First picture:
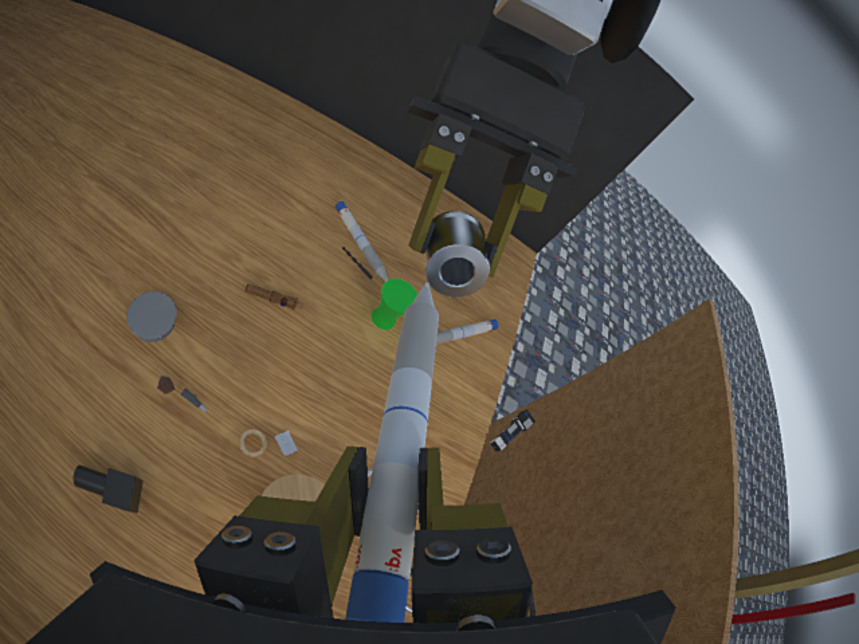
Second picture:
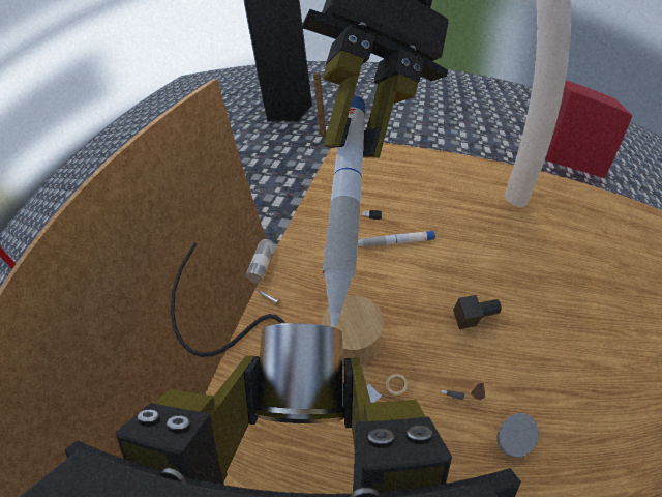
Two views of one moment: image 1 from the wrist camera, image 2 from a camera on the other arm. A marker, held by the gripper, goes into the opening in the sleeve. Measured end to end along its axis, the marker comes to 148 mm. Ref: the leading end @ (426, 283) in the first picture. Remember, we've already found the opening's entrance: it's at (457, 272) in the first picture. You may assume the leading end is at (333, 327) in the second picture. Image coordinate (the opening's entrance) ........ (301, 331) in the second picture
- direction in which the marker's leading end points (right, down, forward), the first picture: [0.09, -0.65, 0.76]
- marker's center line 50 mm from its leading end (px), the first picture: (415, 357)
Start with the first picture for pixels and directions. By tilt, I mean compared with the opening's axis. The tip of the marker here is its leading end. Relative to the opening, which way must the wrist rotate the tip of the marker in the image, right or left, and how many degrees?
Left, 5 degrees
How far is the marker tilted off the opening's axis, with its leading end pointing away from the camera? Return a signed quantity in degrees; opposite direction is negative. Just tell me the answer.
2
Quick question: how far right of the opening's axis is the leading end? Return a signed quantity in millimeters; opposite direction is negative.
-15.3
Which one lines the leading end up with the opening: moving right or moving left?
right
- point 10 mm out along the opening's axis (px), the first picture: (458, 285)
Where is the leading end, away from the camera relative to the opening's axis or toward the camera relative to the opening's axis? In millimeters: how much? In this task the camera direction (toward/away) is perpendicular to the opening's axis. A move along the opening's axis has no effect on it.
away, 3.0 mm
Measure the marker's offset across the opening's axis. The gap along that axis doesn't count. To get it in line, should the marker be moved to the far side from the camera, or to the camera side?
To the camera side, 3.0 mm.
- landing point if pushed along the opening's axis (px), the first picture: (426, 279)
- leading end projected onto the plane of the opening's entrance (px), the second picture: (333, 336)
